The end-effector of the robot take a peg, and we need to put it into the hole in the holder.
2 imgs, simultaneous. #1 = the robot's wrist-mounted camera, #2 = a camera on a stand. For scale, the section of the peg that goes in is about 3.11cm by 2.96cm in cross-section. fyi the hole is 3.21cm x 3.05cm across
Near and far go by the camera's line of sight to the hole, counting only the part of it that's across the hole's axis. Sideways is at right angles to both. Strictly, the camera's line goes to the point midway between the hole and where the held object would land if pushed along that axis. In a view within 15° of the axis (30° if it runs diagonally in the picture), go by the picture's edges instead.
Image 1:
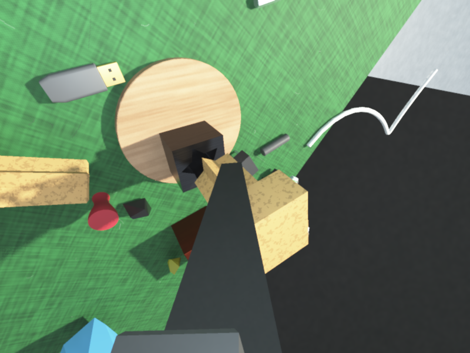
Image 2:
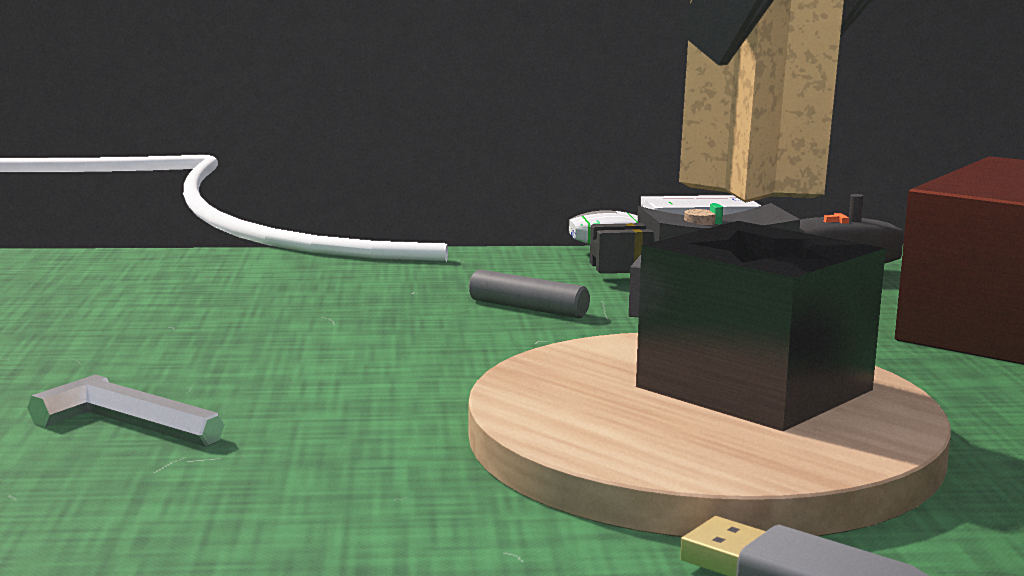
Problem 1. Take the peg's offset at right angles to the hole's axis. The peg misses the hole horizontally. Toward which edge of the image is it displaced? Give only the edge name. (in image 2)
left
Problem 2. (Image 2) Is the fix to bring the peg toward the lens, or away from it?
Toward the lens, 2.0 mm.
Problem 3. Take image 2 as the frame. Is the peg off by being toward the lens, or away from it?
Away from the lens, 2.0 mm.
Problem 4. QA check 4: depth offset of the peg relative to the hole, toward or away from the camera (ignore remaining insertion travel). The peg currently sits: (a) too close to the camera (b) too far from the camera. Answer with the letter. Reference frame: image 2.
b
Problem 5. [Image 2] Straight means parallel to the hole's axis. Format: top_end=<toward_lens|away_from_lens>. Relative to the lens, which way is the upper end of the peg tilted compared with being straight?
top_end=toward_lens
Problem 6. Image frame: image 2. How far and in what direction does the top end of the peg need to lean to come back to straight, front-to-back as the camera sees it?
2.7° away from the camera
